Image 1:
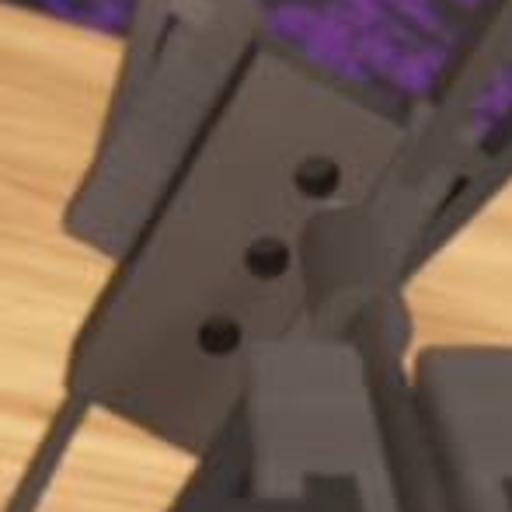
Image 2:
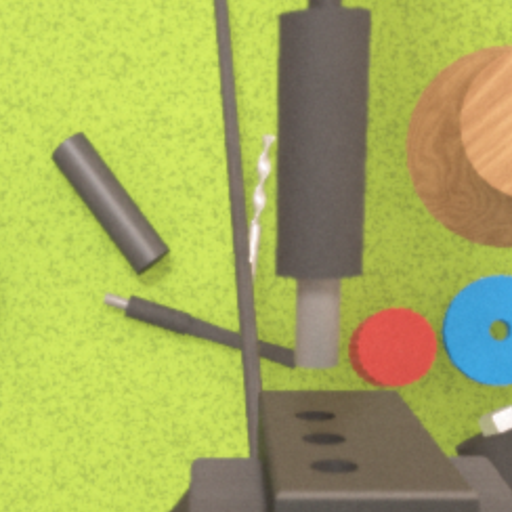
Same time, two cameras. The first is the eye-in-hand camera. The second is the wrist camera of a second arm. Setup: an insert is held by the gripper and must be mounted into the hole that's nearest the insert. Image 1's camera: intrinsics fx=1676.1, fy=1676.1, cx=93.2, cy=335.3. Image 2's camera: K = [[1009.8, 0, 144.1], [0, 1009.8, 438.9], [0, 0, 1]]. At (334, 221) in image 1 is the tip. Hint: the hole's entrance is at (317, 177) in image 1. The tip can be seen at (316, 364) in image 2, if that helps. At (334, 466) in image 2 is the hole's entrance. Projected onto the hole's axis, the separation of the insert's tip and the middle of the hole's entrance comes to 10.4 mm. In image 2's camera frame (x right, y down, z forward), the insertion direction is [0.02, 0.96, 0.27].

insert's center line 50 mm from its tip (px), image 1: (383, 409)
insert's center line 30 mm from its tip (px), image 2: (323, 46)
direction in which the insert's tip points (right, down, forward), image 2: [0.02, 0.96, 0.27]
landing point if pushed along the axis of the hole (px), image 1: (326, 194)
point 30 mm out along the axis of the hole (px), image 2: (342, 162)
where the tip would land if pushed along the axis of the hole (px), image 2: (314, 463)

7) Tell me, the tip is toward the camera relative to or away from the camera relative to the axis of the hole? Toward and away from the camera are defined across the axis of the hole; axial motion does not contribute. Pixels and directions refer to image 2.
away

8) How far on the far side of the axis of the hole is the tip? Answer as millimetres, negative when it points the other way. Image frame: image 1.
2.2
